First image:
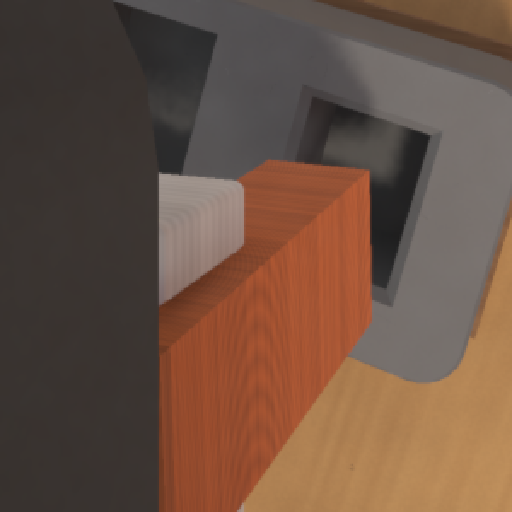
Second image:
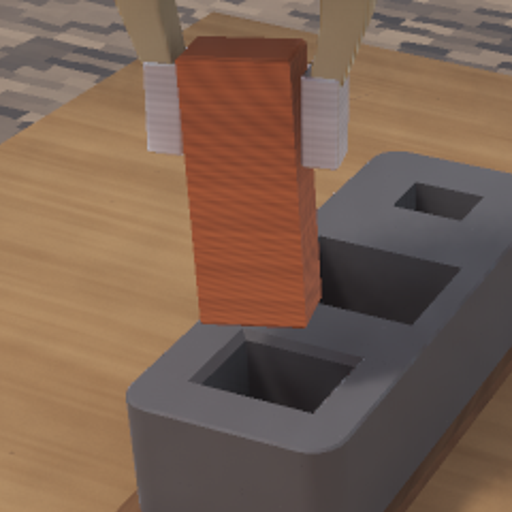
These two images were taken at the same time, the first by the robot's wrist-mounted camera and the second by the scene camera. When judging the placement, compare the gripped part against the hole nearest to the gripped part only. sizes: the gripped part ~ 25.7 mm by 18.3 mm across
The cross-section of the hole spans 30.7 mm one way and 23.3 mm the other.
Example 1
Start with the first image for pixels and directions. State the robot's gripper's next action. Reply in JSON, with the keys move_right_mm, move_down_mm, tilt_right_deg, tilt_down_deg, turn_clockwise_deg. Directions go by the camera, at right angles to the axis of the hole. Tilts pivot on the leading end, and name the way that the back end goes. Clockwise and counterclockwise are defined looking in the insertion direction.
{"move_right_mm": 1.2, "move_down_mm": -3.2, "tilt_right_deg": 7, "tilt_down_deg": -2, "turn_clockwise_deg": 16}
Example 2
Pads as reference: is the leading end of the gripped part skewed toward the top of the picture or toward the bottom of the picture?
up
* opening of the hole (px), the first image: (347, 194)
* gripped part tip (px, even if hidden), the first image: (320, 237)
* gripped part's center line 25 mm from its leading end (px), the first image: (257, 298)
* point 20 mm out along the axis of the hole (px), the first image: (321, 228)
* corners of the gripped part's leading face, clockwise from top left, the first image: (274, 163), (366, 172), (369, 314), (277, 298)
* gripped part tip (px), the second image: (262, 312)
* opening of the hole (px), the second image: (277, 369)
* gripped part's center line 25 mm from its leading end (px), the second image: (254, 214)
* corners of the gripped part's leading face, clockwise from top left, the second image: (221, 296), (318, 300), (304, 328), (204, 324)
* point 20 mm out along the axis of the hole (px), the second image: (272, 299)
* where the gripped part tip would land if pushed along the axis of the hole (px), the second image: (265, 365)
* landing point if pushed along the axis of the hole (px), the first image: (340, 211)
